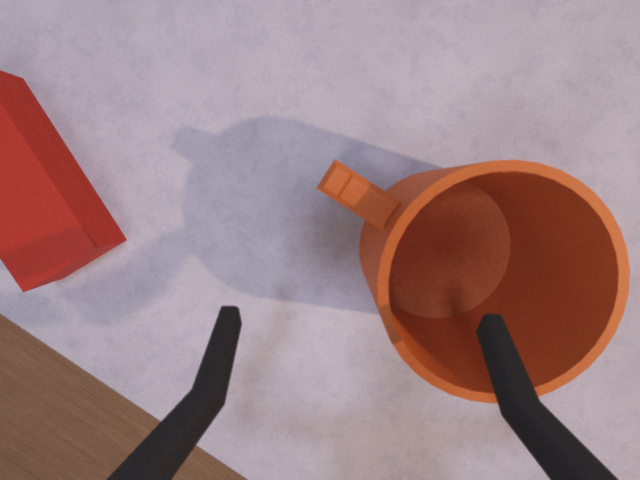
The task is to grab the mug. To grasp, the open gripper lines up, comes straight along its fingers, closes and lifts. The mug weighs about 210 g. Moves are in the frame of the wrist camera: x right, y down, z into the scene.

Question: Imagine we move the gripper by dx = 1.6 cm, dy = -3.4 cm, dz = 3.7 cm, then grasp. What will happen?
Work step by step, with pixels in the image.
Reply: Open fingertips: (300, 211) and (483, 216)
Their height above the table: 5.2 cm
Way in: clear.
The fingers overlap it by 3.9 cm from their tips.
Width at the pads: 1.1 cm
Once gripped, the pads press on it about 5° from head-on.
Weight: about 210 g
Center of mass: (445, 252)
The pads can hold that.
Answer: It's held firmly, and lifts cleanly.
